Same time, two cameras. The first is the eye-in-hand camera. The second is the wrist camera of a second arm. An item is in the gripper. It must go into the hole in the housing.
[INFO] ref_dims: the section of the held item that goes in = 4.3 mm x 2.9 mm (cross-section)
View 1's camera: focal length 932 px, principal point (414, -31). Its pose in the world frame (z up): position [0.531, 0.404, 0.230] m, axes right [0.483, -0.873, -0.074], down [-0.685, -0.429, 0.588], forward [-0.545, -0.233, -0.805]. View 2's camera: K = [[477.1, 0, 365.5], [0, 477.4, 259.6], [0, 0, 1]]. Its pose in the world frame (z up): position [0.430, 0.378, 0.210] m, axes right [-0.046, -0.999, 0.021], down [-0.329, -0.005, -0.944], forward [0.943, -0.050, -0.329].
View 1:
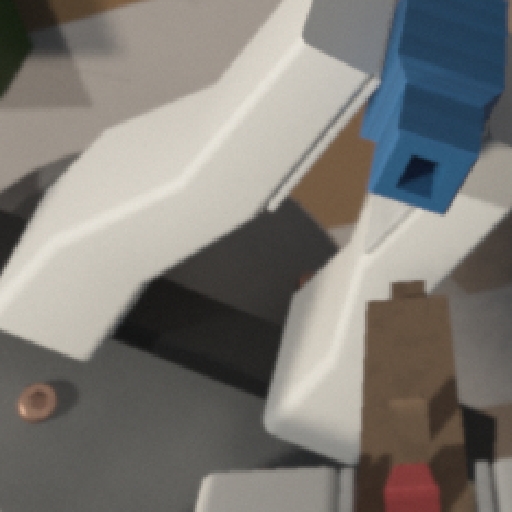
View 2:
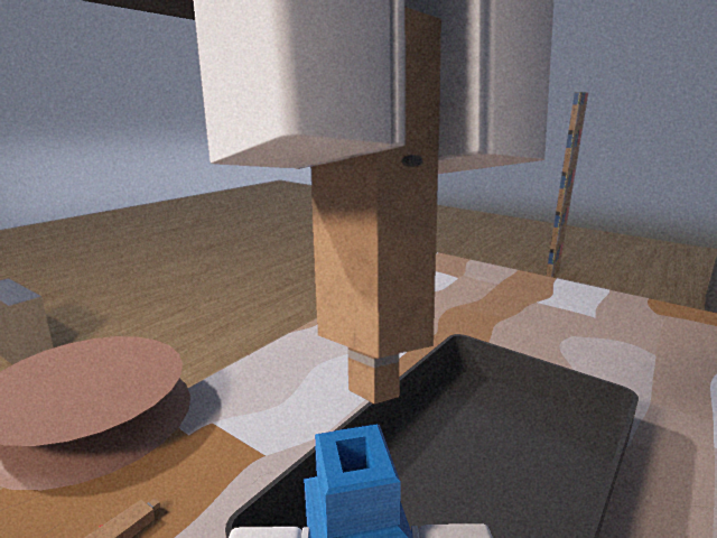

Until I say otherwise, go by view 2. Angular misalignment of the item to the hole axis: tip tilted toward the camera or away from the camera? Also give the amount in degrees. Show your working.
If it were straight, the item would be seen about 55° from end-on
It's seen about 70° from end-on
Its tail end leans 70 - 55 = 15° away from the camera, so its tip points toward the camera
Answer: Toward, 15°
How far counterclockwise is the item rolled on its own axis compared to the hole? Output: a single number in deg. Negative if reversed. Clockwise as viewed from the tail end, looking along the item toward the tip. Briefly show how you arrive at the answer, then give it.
Across its tip, its midline runs from (360, 397) to (385, 390)
Matched to the hole, that would run from (358, 395) to (388, 392)
So it's rolled about 23° counterclockwise
Answer: +23
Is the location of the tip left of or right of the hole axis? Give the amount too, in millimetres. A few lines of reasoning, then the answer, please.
Tip at (373, 394), hole at (354, 453)
Gap along the axis ≈ 10.1 mm
Pushed straight in, it lands at (373, 477)
Its miss has a component of 18.6 px right
Scale that way ≈ 9.41 px/mm
Offset = 18.6 / 9.41 = 2.0 mm
Answer: Right, 2.0 mm
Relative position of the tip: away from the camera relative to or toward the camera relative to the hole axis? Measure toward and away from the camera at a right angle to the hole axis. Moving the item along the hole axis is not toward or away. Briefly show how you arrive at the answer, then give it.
View 2: tip at (373, 394), hole at (354, 453)
View 1: tip at (409, 299), hole at (421, 177)
Let g be the gap along the axis, d the offset away from view 2's camera, and s the offset to the right in view 2
s ≈ 2.0 mm
In view 2 it looks 5.2 mm out along the axis: 0.75 g + 0.67 d - 0.02 s = 5.2
In view 1 it looks 10.2 mm out along the axis: 0.75 g - 0.59 d + 0.29 s = 10.2
Solving: g = 10.1 mm, d = -3.5 mm
Answer: Toward
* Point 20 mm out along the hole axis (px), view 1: (395, 384)
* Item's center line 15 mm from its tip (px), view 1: (415, 453)
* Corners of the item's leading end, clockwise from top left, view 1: (390, 281), (425, 278), (428, 318), (393, 320)
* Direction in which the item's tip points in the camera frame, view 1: [-0.03, -0.39, 0.92]
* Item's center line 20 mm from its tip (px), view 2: (371, 183)
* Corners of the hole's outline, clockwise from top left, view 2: (335, 441), (365, 436), (375, 467), (342, 472)
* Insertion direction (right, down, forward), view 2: [0.01, 0.94, 0.34]
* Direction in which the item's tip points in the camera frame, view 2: [0.01, 1.00, 0.08]
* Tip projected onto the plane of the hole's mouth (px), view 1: (421, 205)
